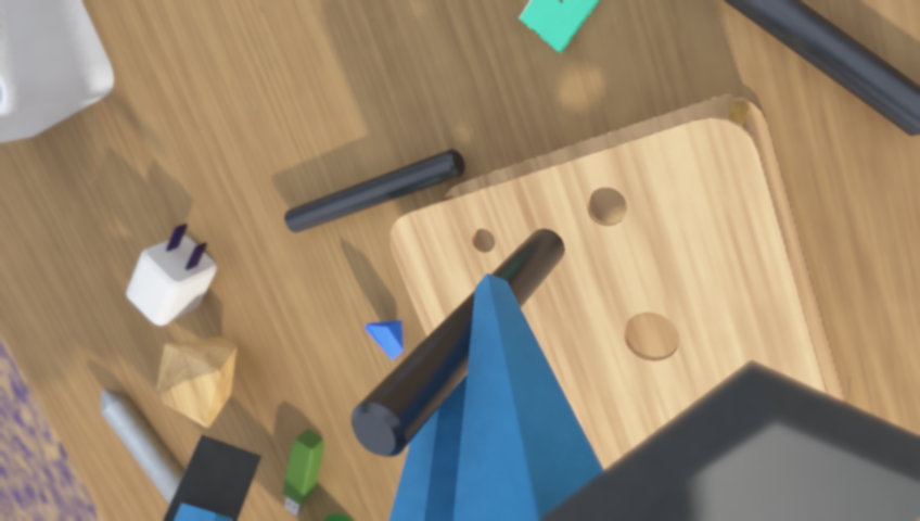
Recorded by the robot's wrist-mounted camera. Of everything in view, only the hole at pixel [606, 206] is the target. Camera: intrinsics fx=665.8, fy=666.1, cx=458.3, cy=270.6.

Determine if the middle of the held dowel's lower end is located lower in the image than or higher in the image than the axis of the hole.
Lower
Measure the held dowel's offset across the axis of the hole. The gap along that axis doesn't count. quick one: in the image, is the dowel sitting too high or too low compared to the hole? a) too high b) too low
b
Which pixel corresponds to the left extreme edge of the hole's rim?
(586, 204)
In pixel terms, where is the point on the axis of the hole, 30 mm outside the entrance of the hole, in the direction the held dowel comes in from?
(573, 243)
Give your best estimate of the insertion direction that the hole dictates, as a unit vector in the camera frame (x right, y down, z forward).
[0.44, -0.36, 0.82]
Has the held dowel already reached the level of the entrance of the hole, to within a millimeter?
No
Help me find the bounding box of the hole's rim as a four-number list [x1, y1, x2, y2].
[586, 187, 626, 226]
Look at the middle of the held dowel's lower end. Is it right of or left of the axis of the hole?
Left
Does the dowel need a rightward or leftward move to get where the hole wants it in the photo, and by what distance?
Rightward, 11.3 mm
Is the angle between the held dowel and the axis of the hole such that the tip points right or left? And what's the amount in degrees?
Left, 0.4°
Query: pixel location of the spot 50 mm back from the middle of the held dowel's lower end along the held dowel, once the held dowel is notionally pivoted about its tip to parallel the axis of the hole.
(465, 327)
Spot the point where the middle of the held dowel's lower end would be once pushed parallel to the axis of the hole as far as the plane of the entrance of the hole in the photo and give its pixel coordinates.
(564, 228)
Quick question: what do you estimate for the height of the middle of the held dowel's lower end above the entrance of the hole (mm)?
14.4 mm
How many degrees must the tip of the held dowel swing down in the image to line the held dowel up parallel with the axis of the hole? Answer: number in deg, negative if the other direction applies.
1.3
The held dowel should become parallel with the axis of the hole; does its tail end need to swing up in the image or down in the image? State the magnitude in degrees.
Up, 1.3°
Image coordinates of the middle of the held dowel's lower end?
(547, 245)
